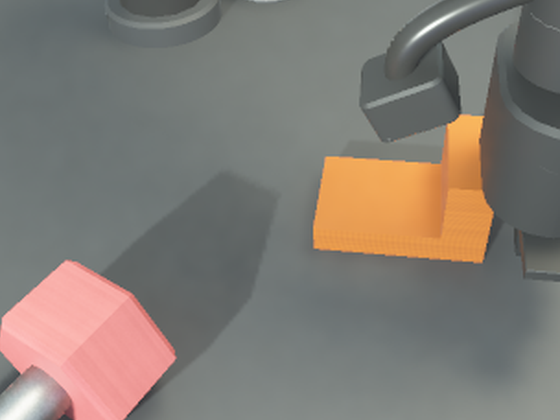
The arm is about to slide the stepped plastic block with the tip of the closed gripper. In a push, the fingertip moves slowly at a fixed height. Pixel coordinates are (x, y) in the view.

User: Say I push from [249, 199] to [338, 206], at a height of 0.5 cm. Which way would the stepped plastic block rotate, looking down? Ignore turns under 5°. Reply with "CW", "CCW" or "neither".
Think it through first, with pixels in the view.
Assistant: In the view, it goes mostly right.
The center of mass is at [423, 196]. Projected to the push's height, it's at [421, 212].
The push's line passes through the center of mass.
Pushing right, through the center of mass, slides it with almost no turn.
Answer: neither
